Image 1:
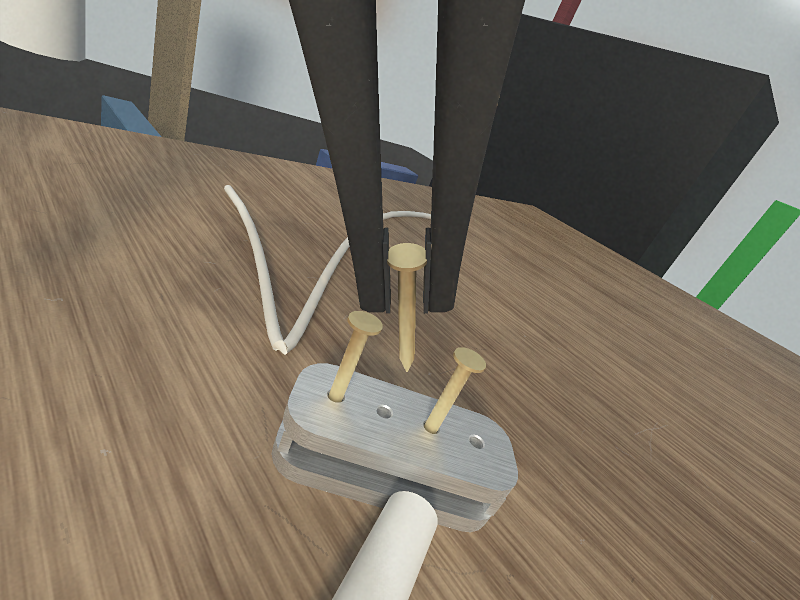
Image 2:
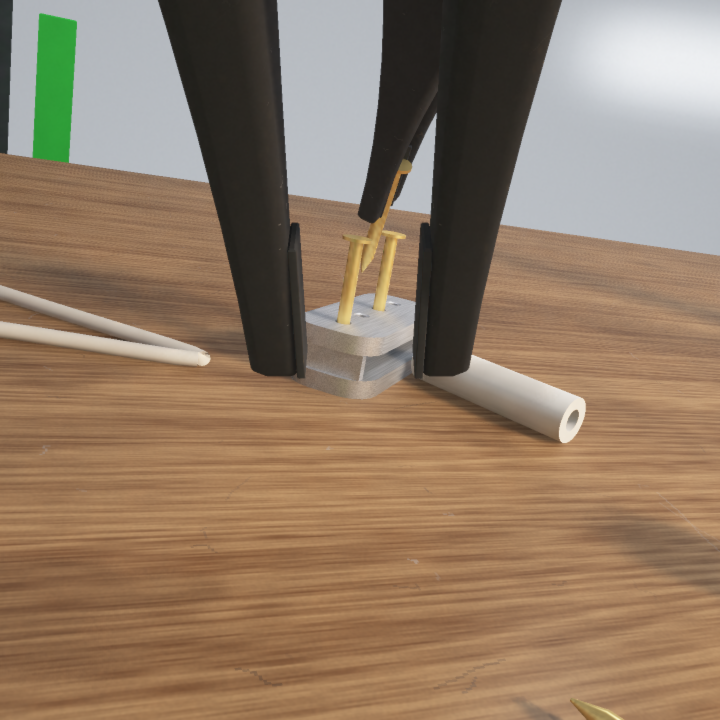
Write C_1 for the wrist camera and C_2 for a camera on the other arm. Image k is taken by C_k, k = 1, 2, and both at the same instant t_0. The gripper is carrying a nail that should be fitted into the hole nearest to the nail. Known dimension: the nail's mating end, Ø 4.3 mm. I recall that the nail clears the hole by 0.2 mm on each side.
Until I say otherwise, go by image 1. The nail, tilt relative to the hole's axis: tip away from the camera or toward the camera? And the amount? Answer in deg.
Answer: Away, 20°

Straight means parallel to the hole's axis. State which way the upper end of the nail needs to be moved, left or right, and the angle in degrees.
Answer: Right, 16 degrees

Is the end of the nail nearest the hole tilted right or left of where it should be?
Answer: right

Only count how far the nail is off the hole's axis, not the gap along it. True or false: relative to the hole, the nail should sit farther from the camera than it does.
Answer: False

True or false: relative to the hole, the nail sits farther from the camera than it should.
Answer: True
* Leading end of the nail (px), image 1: (407, 371)
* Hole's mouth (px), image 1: (384, 411)
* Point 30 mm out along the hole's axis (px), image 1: (422, 333)
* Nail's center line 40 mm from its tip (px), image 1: (407, 262)
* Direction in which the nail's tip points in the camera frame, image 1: [0.00, 0.73, 0.68]
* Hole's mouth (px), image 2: (361, 315)
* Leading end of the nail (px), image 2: (362, 271)
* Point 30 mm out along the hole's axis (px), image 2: (377, 228)
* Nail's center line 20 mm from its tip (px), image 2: (377, 222)
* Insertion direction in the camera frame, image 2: [-0.17, 0.94, 0.28]
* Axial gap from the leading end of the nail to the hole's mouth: 14.3 mm
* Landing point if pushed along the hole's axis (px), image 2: (354, 312)
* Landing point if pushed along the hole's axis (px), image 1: (390, 405)

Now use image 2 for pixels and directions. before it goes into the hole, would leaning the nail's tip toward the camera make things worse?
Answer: no

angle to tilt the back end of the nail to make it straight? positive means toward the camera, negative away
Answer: -25°

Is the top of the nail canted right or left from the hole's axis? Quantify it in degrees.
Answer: Right, 7°
